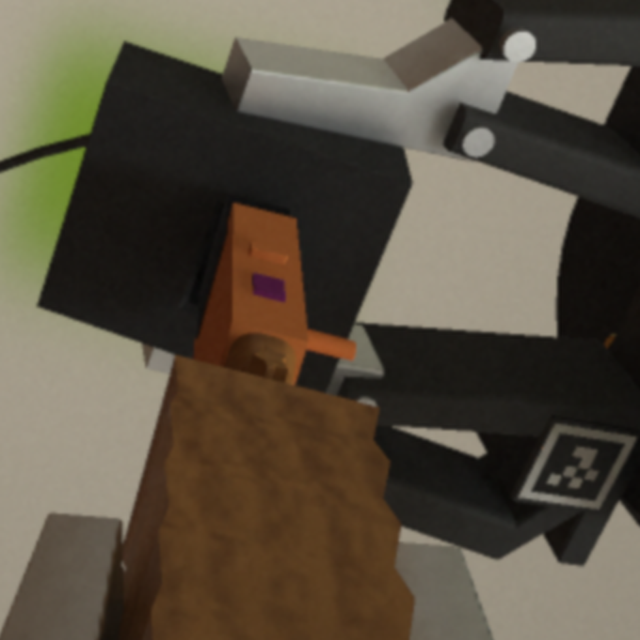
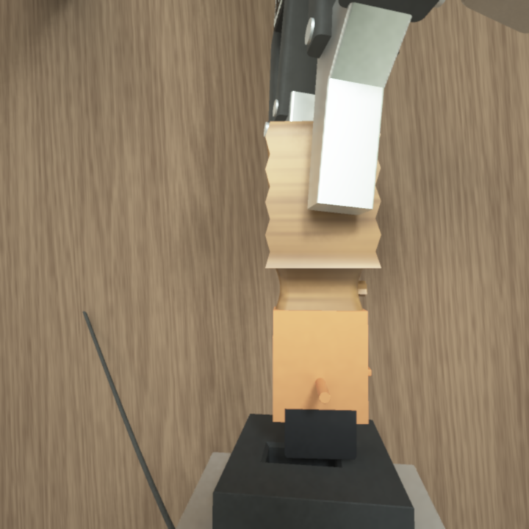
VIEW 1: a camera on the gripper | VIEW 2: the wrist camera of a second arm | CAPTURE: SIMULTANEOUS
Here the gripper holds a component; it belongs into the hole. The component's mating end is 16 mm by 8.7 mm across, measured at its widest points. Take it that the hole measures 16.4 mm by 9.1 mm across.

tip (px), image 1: (243, 248)
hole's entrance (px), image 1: (234, 268)
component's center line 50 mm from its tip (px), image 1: (245, 541)
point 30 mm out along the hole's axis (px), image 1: (221, 412)
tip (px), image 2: (318, 449)
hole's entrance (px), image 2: (301, 453)
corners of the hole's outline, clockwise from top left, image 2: (269, 443), (335, 447), (337, 465), (264, 460)
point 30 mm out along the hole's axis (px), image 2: (301, 326)
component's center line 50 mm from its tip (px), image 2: (318, 238)
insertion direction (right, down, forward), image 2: [-0.01, 1.00, -0.07]
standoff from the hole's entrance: 1.2 mm
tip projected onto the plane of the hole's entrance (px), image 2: (318, 454)
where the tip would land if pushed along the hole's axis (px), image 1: (244, 244)
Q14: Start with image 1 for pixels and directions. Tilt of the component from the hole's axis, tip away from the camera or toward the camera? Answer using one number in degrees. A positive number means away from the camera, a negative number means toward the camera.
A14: -1
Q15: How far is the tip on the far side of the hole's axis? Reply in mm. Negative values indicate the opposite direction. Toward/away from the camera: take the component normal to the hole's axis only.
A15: -3.9
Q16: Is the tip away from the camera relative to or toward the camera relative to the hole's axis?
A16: toward
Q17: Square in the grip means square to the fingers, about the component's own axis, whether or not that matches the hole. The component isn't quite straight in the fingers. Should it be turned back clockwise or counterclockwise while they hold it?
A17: It should be turned back counterclockwise, 13 degrees.
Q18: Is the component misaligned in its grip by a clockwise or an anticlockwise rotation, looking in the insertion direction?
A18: Clockwise
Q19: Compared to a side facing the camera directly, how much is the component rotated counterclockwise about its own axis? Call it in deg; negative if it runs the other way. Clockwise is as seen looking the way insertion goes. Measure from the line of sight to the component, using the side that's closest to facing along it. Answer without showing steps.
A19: -15
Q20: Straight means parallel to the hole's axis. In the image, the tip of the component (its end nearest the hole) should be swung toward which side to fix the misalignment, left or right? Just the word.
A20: right
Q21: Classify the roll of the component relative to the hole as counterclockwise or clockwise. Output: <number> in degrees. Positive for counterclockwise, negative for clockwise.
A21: 4
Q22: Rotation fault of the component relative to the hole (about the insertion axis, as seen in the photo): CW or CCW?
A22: CCW
